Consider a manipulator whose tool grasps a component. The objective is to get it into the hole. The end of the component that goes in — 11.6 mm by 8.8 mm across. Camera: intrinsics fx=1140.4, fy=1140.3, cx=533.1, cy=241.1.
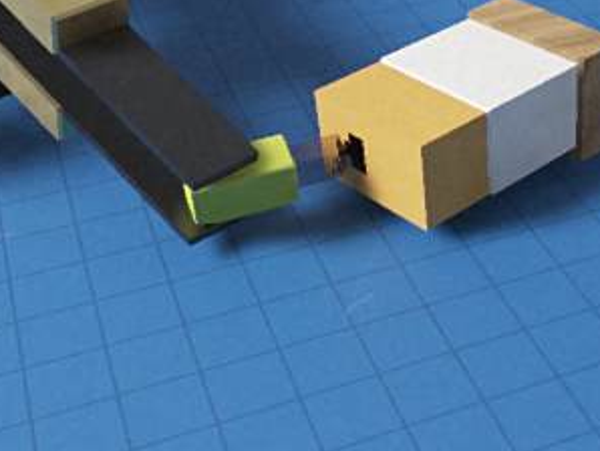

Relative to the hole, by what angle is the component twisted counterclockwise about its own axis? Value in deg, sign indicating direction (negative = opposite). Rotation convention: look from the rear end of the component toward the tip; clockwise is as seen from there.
-21

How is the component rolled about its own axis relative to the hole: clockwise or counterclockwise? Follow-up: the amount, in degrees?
Clockwise, 21 degrees

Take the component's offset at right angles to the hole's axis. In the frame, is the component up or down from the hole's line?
It's up from the line in the frame.

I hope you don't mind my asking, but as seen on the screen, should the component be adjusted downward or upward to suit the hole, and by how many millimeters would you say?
Downward, 1.8 mm

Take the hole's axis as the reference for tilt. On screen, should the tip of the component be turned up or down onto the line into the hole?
up

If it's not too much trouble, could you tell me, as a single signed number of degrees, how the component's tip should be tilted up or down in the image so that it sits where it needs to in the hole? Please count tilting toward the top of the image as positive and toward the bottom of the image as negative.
+12°

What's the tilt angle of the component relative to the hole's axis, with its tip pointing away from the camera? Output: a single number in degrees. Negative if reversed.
-18

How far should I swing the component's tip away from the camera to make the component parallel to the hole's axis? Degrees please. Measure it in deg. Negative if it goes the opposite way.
18

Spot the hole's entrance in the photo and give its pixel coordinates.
[357, 153]

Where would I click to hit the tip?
[342, 154]

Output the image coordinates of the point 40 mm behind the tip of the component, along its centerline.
[201, 191]

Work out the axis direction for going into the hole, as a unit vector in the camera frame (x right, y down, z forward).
[0.68, -0.44, 0.59]

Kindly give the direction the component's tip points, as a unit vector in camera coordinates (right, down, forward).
[0.90, -0.28, 0.33]

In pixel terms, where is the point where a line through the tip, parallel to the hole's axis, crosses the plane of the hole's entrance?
[351, 149]

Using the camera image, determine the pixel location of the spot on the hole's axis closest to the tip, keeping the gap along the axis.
[348, 158]
